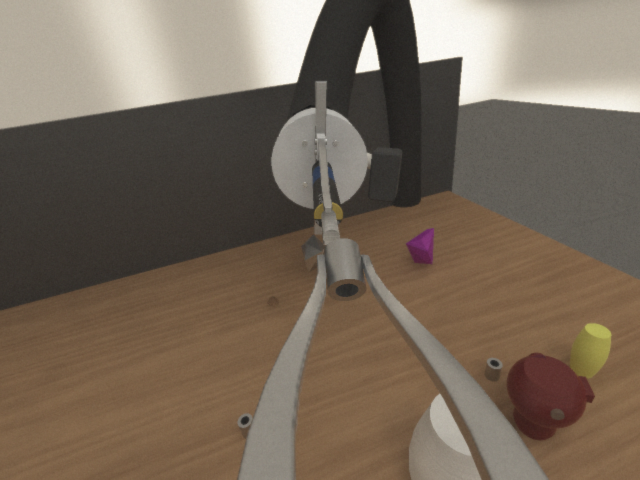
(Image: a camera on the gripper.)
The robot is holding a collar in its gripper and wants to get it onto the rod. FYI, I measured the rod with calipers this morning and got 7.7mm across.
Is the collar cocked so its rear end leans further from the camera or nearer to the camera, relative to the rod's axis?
Further
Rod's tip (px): x=331, y=237
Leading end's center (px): x=341, y=249
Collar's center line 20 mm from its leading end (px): x=346, y=288
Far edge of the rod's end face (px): x=332, y=244
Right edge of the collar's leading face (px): x=358, y=247
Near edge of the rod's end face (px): x=330, y=229
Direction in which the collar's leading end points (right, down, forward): [-0.06, -0.73, 0.68]
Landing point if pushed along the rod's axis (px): x=339, y=237
